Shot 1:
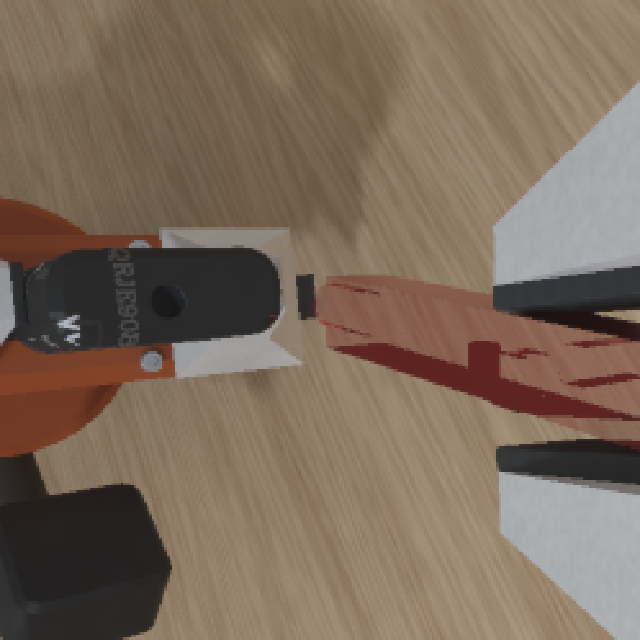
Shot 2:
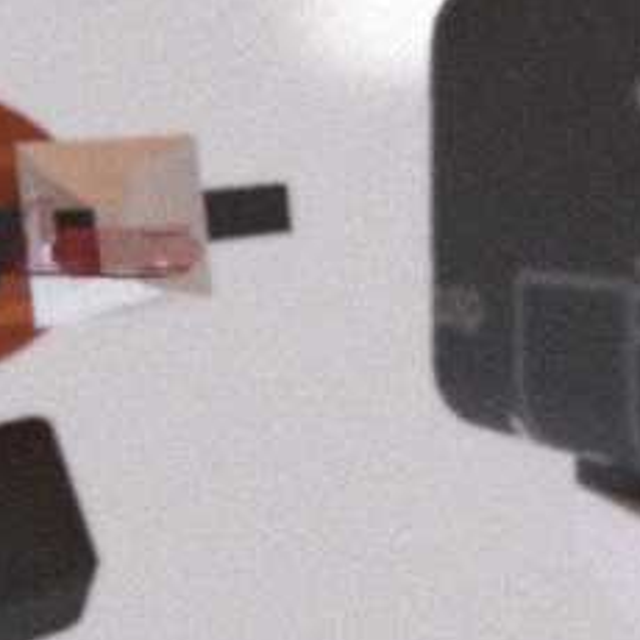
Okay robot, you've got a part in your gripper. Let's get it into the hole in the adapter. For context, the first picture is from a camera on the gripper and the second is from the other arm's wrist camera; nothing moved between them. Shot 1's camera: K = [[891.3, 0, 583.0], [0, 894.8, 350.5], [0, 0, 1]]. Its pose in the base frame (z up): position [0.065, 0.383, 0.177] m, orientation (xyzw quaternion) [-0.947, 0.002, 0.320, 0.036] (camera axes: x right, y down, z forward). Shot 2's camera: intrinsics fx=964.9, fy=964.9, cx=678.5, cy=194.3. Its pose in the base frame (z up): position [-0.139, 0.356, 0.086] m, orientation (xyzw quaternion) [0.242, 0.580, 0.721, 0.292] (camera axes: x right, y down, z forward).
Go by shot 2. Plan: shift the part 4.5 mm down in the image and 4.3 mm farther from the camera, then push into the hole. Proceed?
No. That move goes the wrong way. Tilt the part's rear end 2 deg up in the image and 11 deg farther from the camera, pivoting on its tip. Move the part 4.5 mm up in the image and 4.3 mm farther from the camera. Then push it straight in.
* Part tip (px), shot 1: x=331, y=304
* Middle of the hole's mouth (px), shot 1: x=168, y=301
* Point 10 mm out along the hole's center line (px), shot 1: x=191, y=296
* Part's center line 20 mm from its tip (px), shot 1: x=436, y=330
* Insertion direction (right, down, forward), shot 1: [-0.69, 0.04, 0.72]
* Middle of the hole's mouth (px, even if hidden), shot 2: x=487, y=222
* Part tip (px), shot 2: x=184, y=251
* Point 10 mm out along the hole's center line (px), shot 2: x=425, y=221
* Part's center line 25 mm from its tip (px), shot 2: x=86, y=251
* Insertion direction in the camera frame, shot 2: [0.70, -0.01, -0.71]
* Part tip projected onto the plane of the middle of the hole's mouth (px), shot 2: x=437, y=275
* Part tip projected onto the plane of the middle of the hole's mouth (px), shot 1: x=144, y=332
